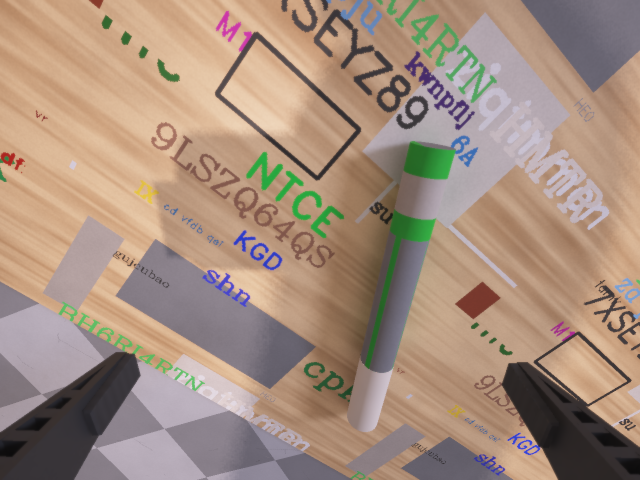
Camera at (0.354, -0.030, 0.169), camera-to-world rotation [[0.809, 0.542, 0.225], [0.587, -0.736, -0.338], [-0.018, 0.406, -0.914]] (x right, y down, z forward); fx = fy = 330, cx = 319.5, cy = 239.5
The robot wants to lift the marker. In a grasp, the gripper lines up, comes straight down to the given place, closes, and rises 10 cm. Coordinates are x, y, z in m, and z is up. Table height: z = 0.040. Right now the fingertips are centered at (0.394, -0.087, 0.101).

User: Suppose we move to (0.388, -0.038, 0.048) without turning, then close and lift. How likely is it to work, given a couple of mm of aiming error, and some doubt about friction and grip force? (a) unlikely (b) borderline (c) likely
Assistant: b
